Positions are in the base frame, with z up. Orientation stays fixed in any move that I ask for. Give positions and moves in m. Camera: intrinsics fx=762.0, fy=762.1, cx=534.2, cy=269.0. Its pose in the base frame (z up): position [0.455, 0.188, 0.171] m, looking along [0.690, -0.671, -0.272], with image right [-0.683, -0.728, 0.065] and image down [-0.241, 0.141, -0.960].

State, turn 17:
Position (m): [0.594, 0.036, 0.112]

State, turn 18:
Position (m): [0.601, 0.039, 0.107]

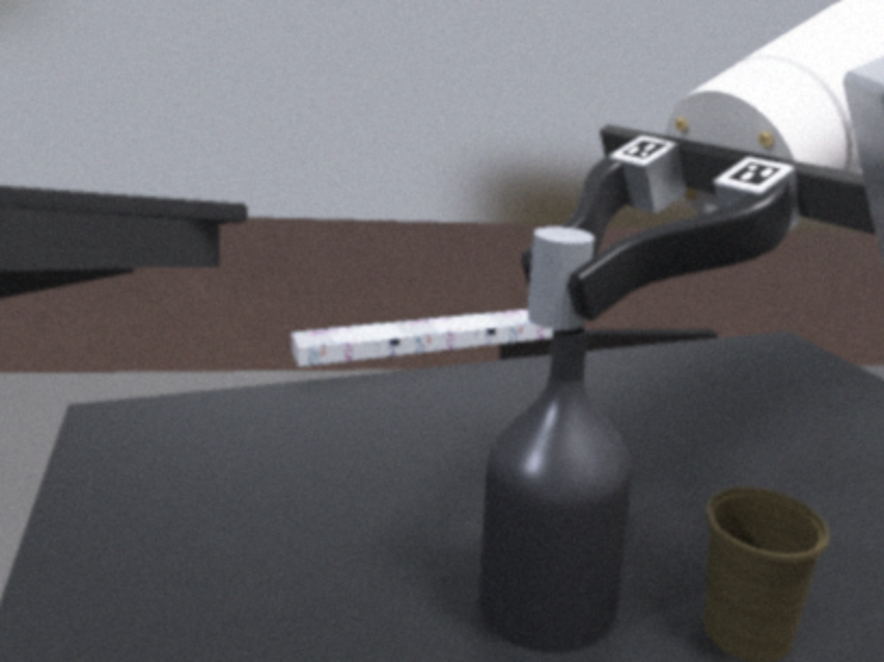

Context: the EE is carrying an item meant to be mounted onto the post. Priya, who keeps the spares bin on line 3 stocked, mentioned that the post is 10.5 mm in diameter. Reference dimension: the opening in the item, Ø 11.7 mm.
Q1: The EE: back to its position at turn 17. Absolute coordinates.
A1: [0.594, 0.036, 0.112]
